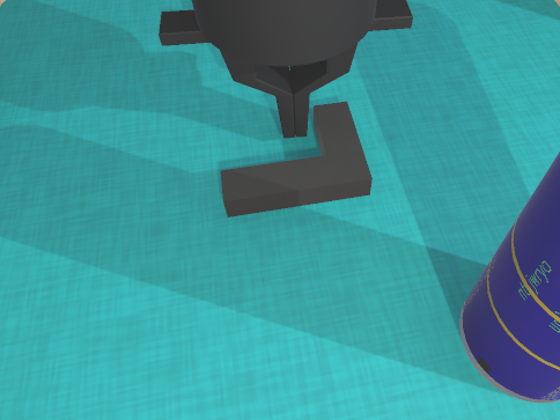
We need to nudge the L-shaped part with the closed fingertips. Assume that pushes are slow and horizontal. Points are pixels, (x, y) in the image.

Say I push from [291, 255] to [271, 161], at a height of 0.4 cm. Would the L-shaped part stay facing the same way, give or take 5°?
No
